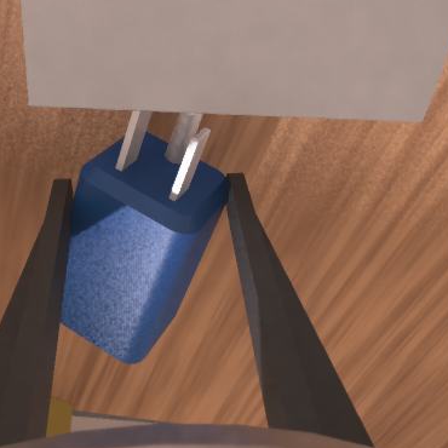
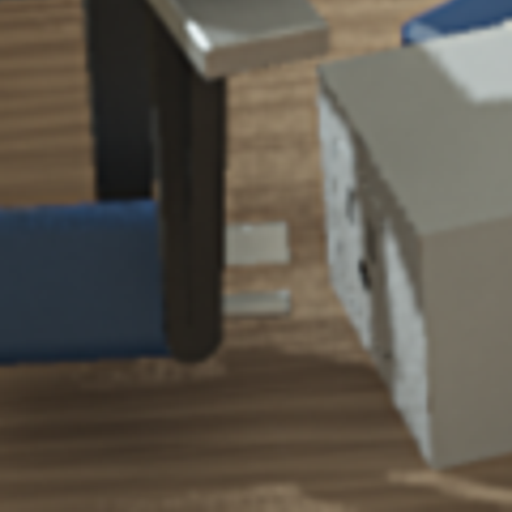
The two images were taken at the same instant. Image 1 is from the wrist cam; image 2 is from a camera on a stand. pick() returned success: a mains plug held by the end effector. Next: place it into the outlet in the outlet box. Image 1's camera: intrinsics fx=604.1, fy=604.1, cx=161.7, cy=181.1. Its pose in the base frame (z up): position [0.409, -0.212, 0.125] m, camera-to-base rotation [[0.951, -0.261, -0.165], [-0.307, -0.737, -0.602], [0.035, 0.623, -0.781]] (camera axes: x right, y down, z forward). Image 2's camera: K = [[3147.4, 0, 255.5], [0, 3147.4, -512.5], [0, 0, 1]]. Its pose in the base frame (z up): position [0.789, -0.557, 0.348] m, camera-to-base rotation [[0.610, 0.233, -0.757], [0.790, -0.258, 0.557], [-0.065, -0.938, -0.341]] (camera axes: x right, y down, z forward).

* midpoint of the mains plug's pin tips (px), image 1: (184, 109)
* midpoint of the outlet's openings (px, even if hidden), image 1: (181, 41)
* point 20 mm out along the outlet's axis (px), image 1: (172, 132)
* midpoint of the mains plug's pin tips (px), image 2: (288, 270)
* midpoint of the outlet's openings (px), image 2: (362, 247)
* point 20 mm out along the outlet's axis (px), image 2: (255, 271)
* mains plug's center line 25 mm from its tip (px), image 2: (149, 277)
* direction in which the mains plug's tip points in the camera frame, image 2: [1.00, -0.04, 0.05]
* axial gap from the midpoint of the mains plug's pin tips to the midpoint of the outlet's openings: 14 mm
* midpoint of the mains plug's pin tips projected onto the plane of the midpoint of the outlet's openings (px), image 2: (365, 253)
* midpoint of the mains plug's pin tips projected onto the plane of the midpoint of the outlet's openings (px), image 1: (191, 42)
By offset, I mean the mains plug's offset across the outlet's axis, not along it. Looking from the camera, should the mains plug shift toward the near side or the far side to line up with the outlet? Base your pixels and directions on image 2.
Far side
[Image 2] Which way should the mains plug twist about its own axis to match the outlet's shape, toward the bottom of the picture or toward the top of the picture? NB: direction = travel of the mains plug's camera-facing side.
down
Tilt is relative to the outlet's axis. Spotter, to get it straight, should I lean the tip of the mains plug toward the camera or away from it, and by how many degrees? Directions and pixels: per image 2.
Away from the camera, 9°
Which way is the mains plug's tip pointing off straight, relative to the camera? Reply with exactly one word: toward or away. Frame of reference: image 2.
toward
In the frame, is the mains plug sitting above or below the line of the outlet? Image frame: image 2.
Below
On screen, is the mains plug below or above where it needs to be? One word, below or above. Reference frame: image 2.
below
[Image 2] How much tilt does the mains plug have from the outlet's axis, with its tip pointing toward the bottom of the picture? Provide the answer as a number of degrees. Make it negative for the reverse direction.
9
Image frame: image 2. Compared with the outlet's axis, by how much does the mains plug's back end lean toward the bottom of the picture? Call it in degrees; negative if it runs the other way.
-9
